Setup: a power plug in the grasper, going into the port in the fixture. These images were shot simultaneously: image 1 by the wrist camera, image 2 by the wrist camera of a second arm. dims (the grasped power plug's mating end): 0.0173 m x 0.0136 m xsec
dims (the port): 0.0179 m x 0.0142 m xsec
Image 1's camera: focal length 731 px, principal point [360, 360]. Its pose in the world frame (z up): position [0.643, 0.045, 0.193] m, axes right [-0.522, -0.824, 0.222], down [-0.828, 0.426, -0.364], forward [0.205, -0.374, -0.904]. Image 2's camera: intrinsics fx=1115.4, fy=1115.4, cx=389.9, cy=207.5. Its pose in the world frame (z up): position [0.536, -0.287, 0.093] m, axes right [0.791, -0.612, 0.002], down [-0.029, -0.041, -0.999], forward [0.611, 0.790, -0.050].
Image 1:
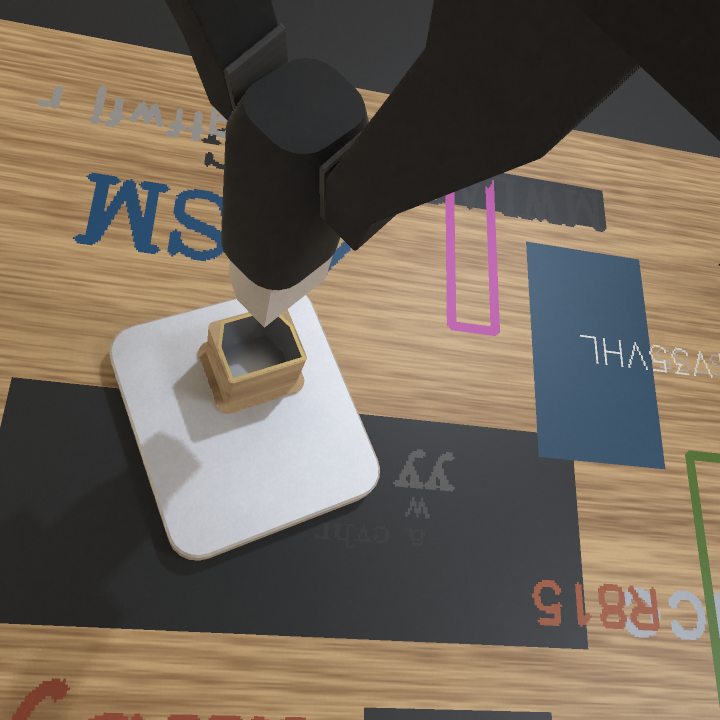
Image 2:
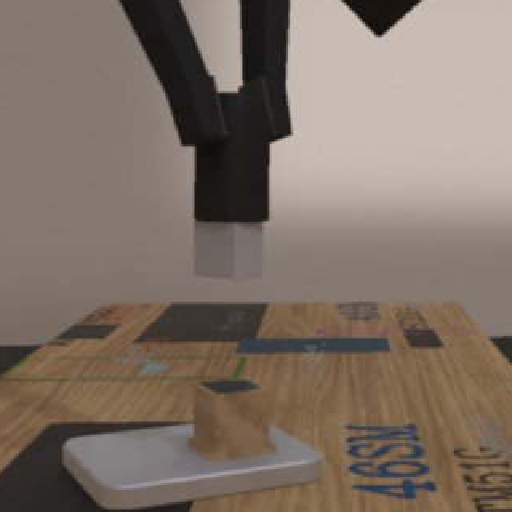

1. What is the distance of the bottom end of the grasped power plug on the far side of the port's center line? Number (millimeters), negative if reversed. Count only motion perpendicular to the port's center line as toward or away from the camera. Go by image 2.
0.1
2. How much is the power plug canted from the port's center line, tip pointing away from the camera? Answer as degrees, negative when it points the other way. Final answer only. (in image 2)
-1.5
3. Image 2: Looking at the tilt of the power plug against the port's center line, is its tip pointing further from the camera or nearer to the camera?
Nearer
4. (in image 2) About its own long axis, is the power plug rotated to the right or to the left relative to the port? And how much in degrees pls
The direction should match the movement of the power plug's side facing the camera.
Right, 22.5 degrees
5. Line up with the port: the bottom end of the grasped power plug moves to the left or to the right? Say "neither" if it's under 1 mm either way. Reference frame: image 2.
neither
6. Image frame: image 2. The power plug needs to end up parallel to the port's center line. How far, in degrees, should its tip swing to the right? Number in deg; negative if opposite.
0.8
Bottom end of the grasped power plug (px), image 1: [272, 280]
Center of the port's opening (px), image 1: [258, 342]
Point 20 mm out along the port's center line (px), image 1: [266, 307]
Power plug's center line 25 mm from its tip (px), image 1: [285, 213]
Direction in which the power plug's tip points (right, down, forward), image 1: [-0.20, 0.38, 0.90]
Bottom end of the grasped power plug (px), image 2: [231, 276]
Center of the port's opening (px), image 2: [230, 386]
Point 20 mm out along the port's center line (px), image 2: [230, 318]
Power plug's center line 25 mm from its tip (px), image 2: [231, 190]
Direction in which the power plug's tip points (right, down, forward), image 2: [-0.01, 1.00, 0.02]
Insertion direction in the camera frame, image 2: [0.00, 1.00, 0.05]
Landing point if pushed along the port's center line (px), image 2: [231, 385]
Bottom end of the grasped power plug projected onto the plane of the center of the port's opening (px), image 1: [257, 341]
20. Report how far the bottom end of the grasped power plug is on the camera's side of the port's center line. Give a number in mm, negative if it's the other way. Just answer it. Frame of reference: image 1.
-0.2
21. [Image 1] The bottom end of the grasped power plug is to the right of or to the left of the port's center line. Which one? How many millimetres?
Left, 0.1 mm
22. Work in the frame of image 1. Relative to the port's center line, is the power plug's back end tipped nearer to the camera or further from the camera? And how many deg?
Further, 0.4 degrees
